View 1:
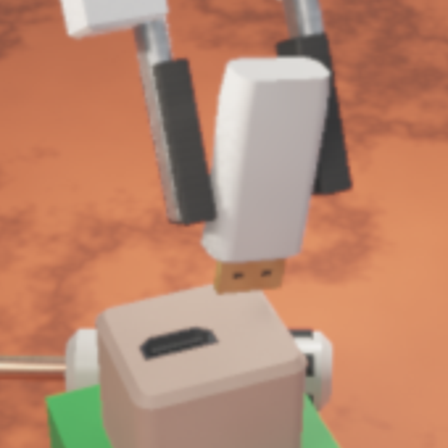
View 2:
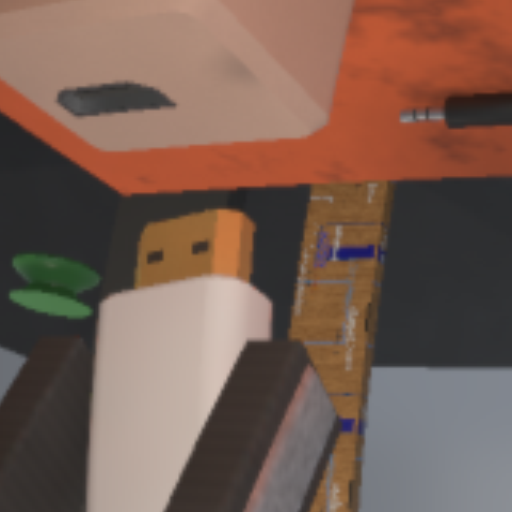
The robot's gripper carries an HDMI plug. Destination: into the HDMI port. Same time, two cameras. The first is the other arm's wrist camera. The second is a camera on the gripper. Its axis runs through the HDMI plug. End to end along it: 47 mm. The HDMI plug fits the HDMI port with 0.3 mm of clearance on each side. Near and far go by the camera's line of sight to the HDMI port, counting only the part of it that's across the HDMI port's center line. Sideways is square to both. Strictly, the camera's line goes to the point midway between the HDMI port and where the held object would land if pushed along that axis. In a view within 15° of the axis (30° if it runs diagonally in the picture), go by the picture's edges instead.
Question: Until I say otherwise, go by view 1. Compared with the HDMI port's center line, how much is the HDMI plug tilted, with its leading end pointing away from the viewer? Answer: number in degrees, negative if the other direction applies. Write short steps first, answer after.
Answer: If it were straight, the HDMI plug would be seen about 52° from end-on
It's seen about 60° from end-on
Its tail end leans 60 - 52 = 8° away from the viewer, so its leading end points toward the viewer
=> -8

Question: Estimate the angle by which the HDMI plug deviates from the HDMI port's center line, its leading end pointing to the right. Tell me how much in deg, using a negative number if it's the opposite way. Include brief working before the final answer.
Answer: Leading end at (245, 286)
30 mm back along its center line: (266, 151)
If it were straight, that would be at (248, 160)
The difference has a component of 18.4 px to the right
At about 5.31 px/mm, that's 18.4 / 5.31 = 3.5 mm
Its tail end leans asin(3.5 / 30) = 7° that way, so its leading end points to the left
=> -7

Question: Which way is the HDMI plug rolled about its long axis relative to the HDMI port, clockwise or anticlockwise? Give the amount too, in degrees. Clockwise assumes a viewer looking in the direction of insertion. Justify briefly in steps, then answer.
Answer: Across its leading end, its midline runs from (213, 290) to (277, 283)
Matched to the HDMI port, that would run from (213, 290) to (277, 283)
So it's rolled about 0°
=> 0°
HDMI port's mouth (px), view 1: (177, 341)
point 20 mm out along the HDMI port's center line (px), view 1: (175, 265)
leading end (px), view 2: (192, 224)
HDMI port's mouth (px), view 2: (109, 98)
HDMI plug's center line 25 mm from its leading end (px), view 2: (176, 449)
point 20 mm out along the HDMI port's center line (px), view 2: (71, 266)
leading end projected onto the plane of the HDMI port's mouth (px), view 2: (217, 106)
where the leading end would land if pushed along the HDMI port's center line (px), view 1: (244, 340)

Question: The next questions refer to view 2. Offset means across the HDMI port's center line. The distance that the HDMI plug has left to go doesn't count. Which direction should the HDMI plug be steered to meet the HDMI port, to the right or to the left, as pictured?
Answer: It should be steered to the left.

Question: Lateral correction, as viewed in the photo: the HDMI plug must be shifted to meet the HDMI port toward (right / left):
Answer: Left
